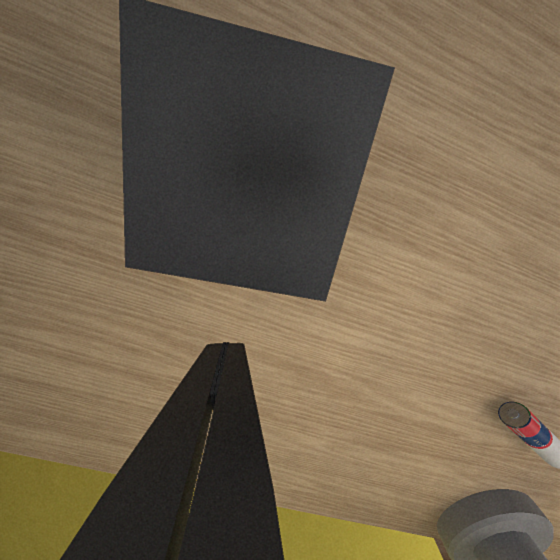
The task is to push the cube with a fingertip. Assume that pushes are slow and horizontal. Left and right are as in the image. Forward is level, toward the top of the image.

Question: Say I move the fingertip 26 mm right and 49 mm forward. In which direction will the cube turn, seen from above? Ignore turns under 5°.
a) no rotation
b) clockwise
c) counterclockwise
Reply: c
